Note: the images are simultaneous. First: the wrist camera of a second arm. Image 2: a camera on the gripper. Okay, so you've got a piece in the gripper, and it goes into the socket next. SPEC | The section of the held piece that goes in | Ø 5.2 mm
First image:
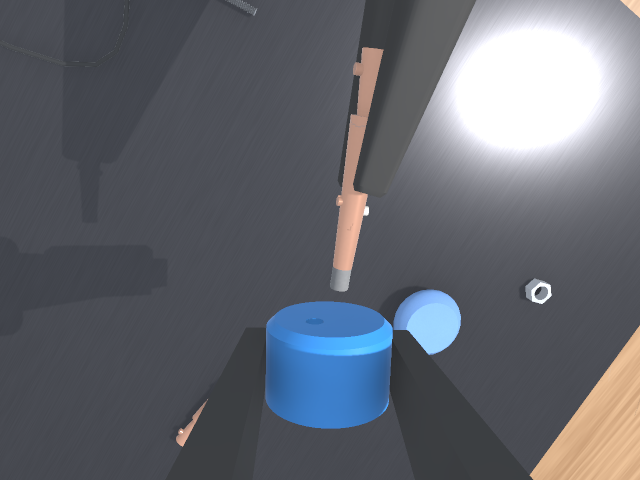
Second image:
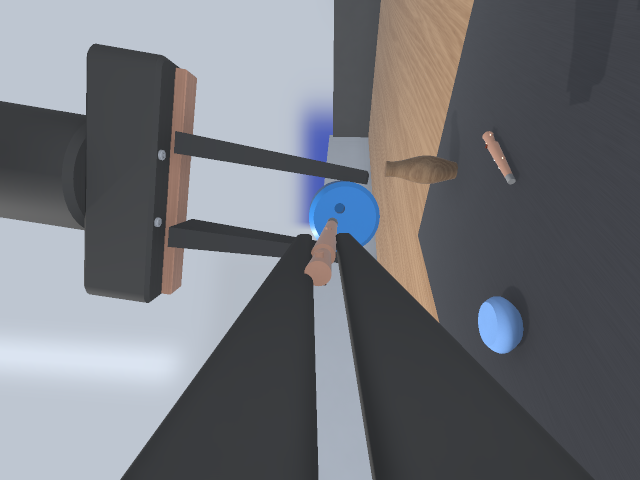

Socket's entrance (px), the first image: [314, 321]
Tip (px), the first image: [338, 287]
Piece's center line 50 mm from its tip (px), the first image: [369, 107]
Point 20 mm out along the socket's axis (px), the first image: [316, 254]
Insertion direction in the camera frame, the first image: [-0.03, 0.99, 0.16]
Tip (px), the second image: [332, 222]
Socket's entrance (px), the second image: [339, 208]
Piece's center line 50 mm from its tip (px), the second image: [322, 258]
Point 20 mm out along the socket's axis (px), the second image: [343, 213]
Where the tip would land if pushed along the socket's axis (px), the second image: [331, 219]
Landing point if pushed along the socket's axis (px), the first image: [337, 325]
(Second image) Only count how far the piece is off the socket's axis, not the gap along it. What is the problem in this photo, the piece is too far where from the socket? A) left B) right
A
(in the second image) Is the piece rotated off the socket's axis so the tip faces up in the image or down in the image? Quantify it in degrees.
Up, 5 deg
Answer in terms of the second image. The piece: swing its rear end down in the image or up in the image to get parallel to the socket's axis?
Up
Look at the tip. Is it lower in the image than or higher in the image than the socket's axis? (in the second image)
Lower
